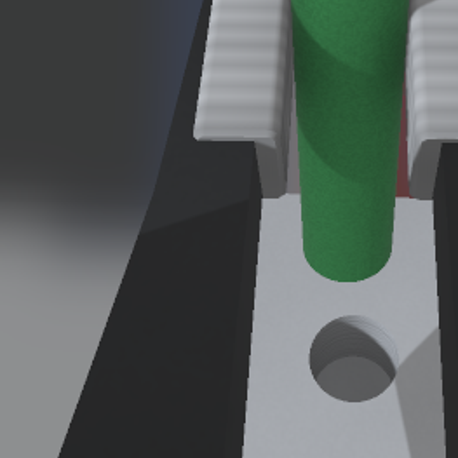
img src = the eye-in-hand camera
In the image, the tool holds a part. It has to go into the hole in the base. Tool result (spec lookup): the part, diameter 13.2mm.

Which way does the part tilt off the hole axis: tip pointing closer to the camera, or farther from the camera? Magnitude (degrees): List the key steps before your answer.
Tip at (347, 244)
30 mm back along its center line: (349, 97)
If it were straight, that would be at (349, 115)
The difference has a component of 19.4 px farther from the camera
At about 6.3 px/mm, that's 19.4 / 6.3 = 3.1 mm
Its rear end leans asin(3.1 / 30) = 6° that way, so its tip points closer to the camera
So: Closer, 6 degrees

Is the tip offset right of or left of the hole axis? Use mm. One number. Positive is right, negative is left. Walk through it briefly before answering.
Tip at (347, 244), hole at (354, 357)
Gap along the axis ≈ 33.1 mm
Pushed straight in, it lands at (346, 341)
Its miss has a component of 8.1 px left
Scale that way ≈ 5.68 px/mm
Offset = 8.1 / 5.68 = 1.4 mm
So: -1.4

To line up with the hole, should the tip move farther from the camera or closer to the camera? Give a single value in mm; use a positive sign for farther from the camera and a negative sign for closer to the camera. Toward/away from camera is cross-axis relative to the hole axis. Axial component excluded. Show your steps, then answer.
Tip at (347, 244), hole at (354, 357)
Gap along the axis ≈ 33.1 mm
Pushed straight in, it lands at (346, 341)
Its miss has a component of 15.8 px farther from the camera
Scale that way ≈ 5.46 px/mm
Offset = 15.8 / 5.46 = 2.9 mm
So: -2.9

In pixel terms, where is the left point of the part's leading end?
(303, 243)

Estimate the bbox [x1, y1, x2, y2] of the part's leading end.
[303, 209, 391, 282]

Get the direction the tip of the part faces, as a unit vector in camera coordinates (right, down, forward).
[-0.02, 0.74, 0.68]

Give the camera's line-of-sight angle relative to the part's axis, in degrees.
36 degrees
